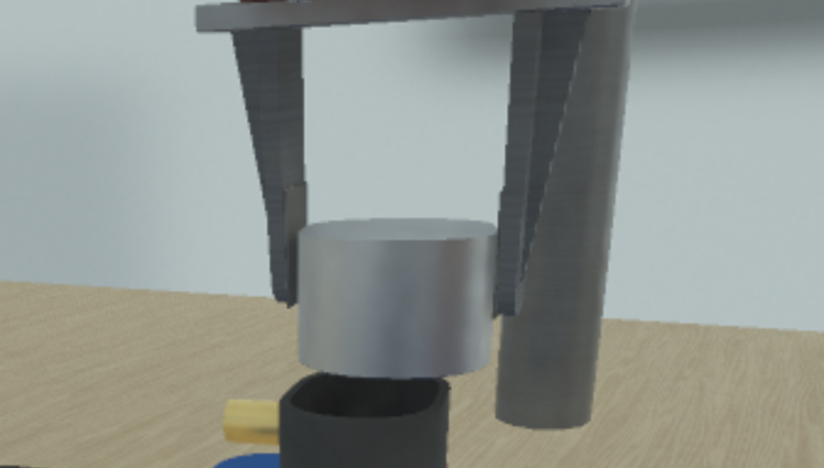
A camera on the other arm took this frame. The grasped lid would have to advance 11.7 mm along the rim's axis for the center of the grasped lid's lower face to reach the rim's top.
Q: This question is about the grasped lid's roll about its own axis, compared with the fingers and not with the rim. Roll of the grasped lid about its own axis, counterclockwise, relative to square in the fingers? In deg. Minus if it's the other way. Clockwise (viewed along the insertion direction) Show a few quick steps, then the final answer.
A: Across its leading end, its midline runs from (302, 349) to (487, 352)
Square in the fingers, that would run from (308, 345) to (486, 357)
So it's rolled about 14° counterclockwise
Answer: 14

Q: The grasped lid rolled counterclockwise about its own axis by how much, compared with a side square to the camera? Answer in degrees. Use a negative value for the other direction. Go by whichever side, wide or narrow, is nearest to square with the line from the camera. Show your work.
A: Across its leading end, its midline runs from (302, 349) to (487, 352)
Square to the camera, that would run from (302, 349) to (487, 351)
So it's rolled about 1° clockwise
Answer: -1

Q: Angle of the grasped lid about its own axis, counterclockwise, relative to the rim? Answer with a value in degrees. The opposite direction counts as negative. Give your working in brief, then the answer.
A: Across its leading end, its midline runs from (302, 349) to (487, 352)
Matched to the rim, that would run from (305, 347) to (487, 354)
So it's rolled about 8° counterclockwise
Answer: 8
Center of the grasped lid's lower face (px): (393, 350)
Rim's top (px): (366, 392)
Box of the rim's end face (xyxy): [279, 368, 450, 421]
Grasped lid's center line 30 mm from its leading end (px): (398, 230)
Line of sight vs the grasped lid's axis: 78 deg
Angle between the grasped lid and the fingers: 5 deg
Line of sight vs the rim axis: 76 deg
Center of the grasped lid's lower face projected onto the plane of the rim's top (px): (392, 394)
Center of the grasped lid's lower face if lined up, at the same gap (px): (367, 348)
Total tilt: 0 deg
